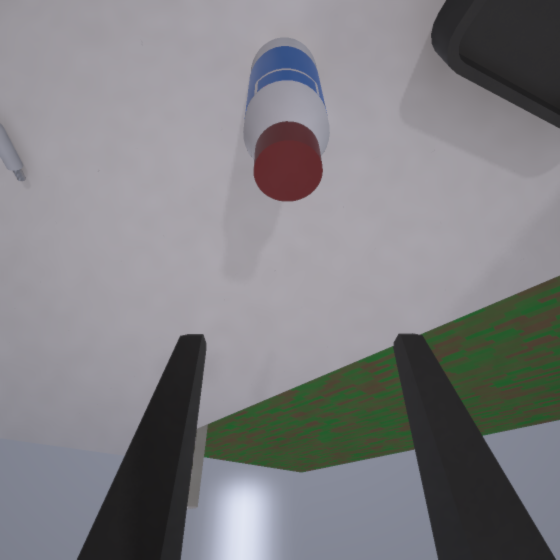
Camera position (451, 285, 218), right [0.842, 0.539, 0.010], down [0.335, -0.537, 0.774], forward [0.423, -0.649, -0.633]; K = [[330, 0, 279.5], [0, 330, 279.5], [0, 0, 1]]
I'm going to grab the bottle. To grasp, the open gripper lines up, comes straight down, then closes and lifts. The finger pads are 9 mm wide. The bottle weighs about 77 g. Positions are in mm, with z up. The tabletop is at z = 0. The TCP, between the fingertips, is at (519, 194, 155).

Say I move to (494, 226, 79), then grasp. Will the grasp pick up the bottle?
Yes
